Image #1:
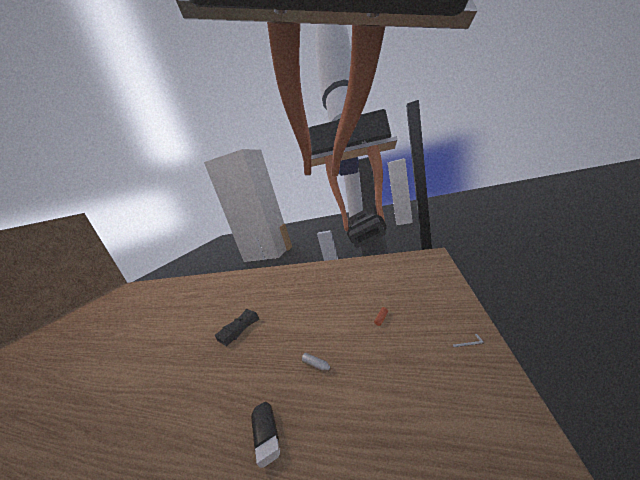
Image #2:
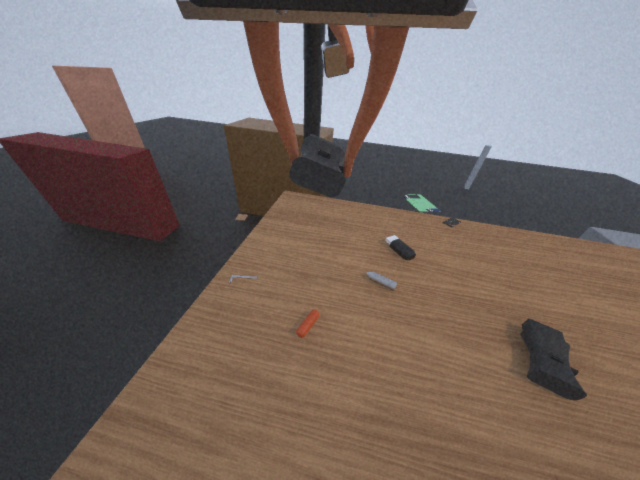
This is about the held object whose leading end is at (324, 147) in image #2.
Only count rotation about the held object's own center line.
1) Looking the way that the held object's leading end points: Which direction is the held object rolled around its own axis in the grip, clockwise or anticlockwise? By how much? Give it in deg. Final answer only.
19° clockwise
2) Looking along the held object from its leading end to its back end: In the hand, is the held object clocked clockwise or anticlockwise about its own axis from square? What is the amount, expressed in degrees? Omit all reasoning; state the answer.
19° anticlockwise
